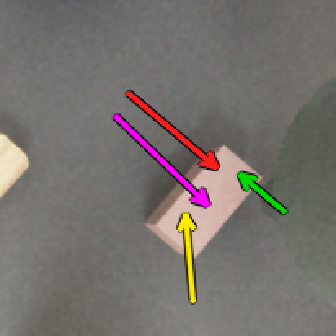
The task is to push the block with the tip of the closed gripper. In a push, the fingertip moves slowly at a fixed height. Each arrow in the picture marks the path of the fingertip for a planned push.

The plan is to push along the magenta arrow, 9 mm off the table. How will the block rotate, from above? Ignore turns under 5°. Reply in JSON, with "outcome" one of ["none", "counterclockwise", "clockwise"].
{"outcome": "clockwise"}
